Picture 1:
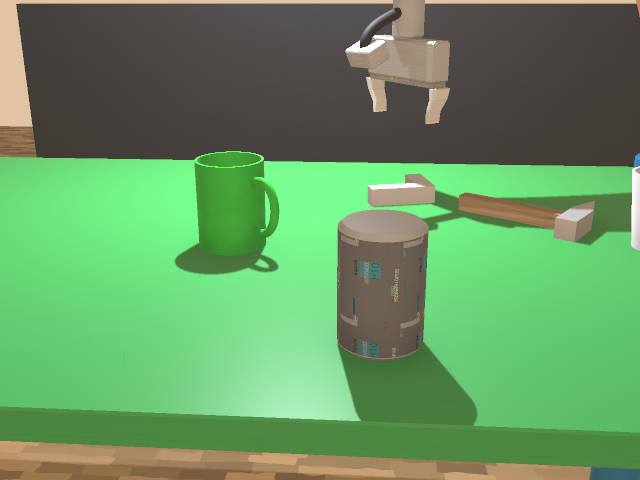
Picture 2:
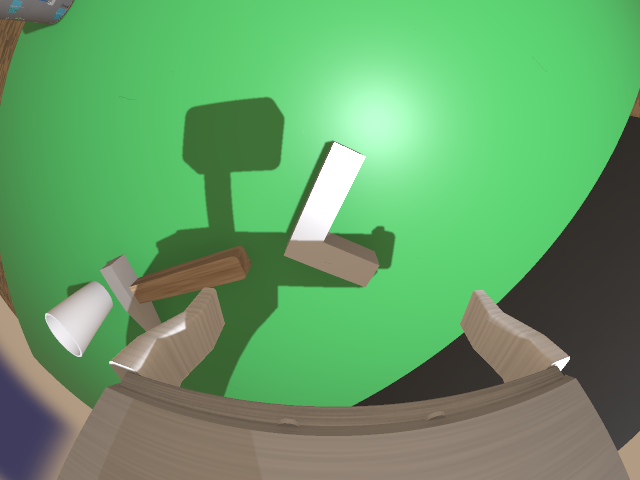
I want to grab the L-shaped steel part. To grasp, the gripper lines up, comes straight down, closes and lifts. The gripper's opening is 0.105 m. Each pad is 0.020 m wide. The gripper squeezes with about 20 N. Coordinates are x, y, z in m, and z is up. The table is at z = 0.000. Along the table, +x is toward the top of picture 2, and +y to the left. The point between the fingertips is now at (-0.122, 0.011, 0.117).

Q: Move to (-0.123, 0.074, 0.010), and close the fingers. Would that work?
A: No.

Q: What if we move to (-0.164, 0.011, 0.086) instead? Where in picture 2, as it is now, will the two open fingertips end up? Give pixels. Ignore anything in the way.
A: (251, 328) and (424, 329)

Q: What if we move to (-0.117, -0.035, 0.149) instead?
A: (331, 373) and (575, 333)

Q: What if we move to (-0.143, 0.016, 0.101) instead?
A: (229, 317) and (432, 320)

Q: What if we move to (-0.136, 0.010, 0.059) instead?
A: (257, 266) and (422, 269)
